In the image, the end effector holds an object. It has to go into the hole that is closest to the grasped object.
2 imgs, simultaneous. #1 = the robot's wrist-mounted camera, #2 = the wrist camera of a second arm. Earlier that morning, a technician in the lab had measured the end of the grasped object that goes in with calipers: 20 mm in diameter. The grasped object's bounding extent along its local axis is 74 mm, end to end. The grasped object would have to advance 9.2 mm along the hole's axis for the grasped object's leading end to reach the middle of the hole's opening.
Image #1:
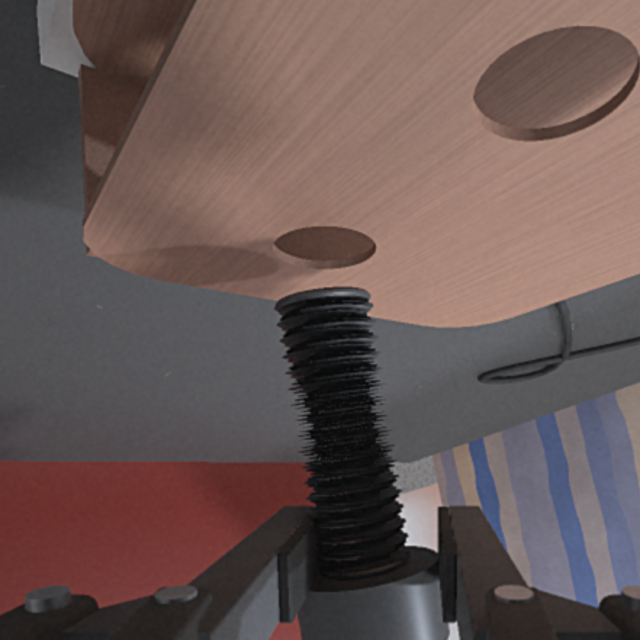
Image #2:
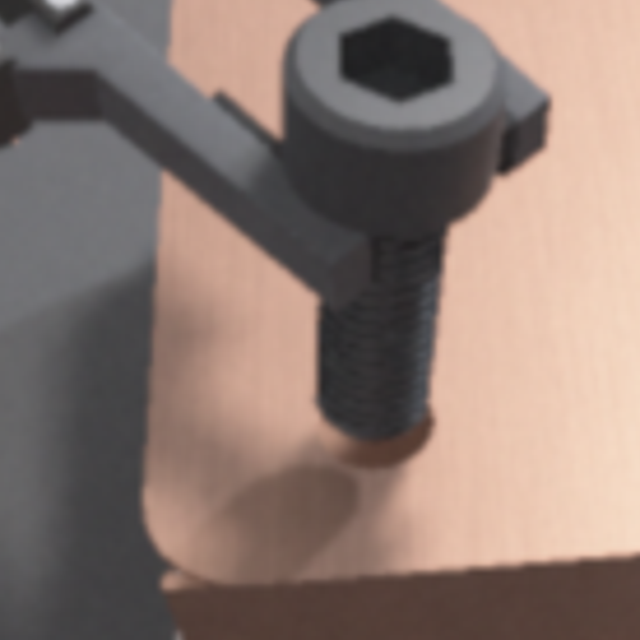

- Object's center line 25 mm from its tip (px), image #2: (379, 299)
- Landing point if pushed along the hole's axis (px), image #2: (377, 433)
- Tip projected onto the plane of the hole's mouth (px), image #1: (320, 253)
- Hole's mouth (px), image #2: (376, 424)
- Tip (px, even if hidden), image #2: (372, 398)
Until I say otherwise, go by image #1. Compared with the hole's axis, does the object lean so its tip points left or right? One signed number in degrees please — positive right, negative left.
-5
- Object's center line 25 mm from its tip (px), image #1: (342, 421)
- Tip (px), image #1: (323, 298)
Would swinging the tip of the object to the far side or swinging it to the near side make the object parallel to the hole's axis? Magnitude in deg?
Far side, 7 degrees
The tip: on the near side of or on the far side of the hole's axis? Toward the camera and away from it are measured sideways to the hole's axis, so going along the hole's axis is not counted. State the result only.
Far side
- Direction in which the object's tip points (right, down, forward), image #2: [-0.14, 0.56, 0.82]
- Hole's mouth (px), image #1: (325, 249)
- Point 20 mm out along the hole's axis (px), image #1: (331, 349)
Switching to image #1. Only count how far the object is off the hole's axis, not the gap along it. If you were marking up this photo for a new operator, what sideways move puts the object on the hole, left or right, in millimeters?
Right, 1.1 mm
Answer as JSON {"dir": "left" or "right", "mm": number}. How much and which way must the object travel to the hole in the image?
{"dir": "right", "mm": 1.1}
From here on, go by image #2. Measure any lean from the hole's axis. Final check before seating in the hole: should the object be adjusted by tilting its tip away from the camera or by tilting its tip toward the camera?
It should be adjusted by tilting its tip 4° toward the camera.
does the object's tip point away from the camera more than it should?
yes
